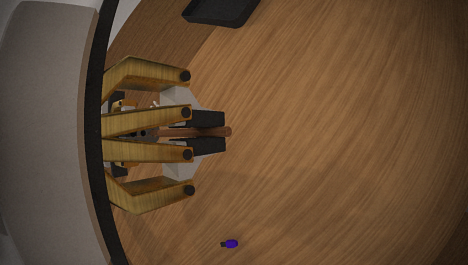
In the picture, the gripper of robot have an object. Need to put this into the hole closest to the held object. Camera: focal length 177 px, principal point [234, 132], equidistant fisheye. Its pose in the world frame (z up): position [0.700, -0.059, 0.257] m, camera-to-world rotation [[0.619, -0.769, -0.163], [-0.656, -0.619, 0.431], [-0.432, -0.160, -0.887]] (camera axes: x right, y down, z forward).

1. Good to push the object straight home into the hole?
Yes. It's lined up and straight, so slide it straight in.
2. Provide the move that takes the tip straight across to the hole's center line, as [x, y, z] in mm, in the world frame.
[0.3, 0.2, 0.1]
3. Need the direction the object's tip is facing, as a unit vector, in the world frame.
[-0.63, 0.77, -0.09]
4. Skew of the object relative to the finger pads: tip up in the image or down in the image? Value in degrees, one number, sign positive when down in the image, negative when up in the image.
0
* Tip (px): [160, 133]
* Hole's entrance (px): [133, 133]
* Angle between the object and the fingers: 98°
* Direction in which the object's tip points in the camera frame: [-0.86, 0.02, 0.51]
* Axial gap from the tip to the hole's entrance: 40 mm
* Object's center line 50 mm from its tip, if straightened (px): [220, 131]
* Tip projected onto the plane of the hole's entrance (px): [133, 134]
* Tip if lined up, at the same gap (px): [159, 132]
